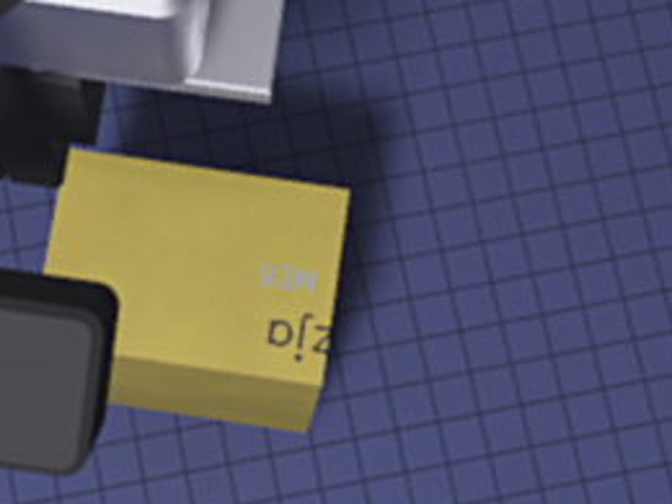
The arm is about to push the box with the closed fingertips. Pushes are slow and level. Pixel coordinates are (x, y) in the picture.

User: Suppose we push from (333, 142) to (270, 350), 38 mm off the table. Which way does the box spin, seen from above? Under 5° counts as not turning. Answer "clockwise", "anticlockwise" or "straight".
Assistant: clockwise
